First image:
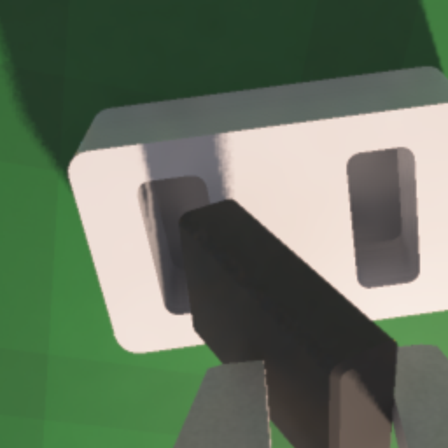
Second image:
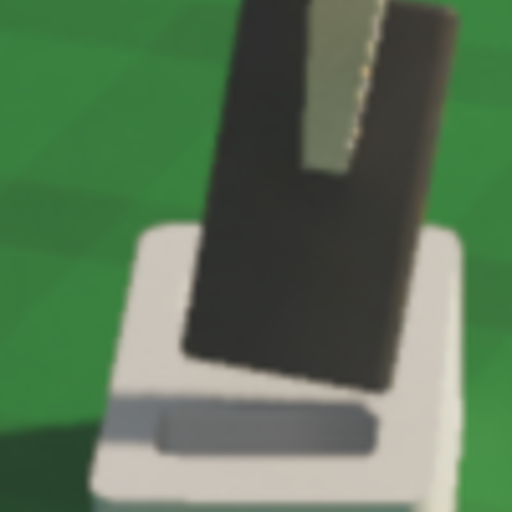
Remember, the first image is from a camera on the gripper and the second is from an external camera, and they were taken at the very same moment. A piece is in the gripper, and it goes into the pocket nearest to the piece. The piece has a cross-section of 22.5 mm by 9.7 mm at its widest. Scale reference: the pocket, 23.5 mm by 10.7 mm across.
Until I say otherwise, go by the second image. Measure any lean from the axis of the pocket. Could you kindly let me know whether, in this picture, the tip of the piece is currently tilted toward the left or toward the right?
The tip is tilted toward the left.
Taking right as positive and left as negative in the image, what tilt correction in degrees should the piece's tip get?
12°
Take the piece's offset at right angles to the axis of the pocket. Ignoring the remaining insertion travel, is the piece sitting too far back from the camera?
Yes.
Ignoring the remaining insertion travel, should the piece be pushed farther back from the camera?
No.
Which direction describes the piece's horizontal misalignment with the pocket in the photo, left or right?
Right
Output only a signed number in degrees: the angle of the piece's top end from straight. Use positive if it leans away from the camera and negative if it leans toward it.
27
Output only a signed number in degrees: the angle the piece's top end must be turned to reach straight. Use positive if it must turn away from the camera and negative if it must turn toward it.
-27
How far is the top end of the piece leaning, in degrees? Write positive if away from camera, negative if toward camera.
+27°
